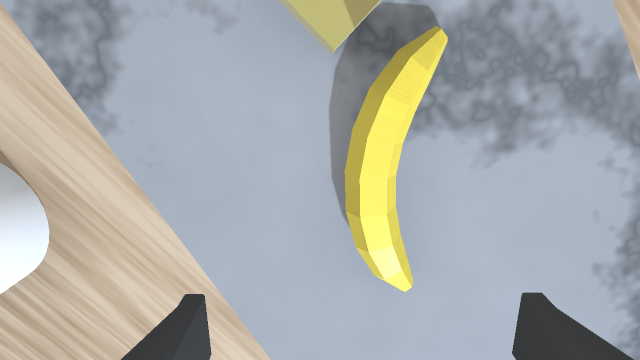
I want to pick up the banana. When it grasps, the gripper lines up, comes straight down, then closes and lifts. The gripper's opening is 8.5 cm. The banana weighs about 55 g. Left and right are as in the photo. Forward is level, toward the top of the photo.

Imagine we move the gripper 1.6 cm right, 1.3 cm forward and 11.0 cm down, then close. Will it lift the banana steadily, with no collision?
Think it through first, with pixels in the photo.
Open fingertips: (295, 172) and (450, 171)
Their height above the table: 0.8 cm
Way in: clear.
The fingers overlap it by 1.6 cm from their tips.
Width at the pads: 2.8 cm
Once gripped, the pads press on it about 5° from head-on.
Weight: about 55 g
Center of mass: (383, 173), 0.7 cm horizontally from the middle of where it's gripped
The pads can hold that.
Answer: Yes.

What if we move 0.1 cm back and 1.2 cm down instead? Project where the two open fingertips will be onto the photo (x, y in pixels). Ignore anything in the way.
(220, 302) and (496, 301)
